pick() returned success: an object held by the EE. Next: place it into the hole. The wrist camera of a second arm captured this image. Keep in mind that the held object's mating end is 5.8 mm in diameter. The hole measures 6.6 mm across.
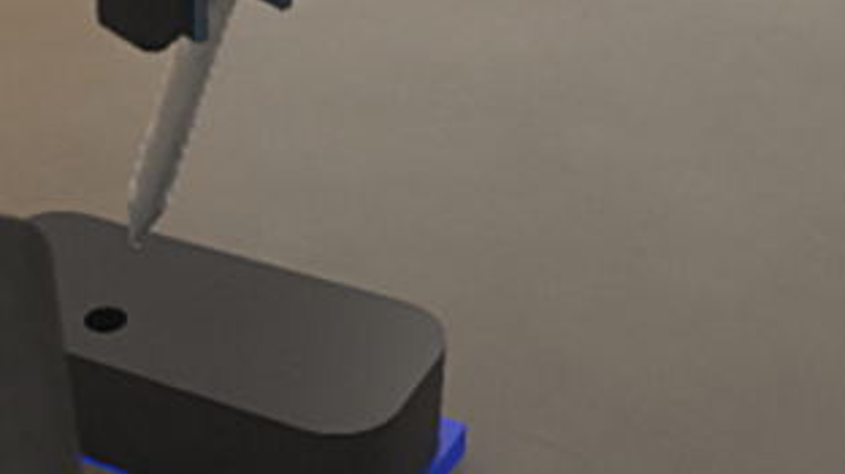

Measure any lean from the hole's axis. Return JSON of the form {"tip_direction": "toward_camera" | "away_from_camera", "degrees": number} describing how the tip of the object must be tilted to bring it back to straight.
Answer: {"tip_direction": "toward_camera", "degrees": 10}

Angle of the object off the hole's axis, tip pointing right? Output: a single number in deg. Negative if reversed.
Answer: -16

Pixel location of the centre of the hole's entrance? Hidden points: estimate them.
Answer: [105, 319]

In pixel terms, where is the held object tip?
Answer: [133, 244]

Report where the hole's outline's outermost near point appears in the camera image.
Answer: [106, 332]

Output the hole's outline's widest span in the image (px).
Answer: 44

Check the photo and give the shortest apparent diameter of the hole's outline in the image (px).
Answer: 26

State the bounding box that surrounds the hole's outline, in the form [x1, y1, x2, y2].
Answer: [83, 306, 127, 332]

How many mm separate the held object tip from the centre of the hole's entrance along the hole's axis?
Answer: 12.8 mm

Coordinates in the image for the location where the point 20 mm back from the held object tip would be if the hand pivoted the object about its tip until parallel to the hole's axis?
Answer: [125, 125]

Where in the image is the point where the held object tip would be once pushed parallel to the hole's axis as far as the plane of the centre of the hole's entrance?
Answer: [138, 315]

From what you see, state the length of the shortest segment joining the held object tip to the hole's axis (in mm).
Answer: 4.9
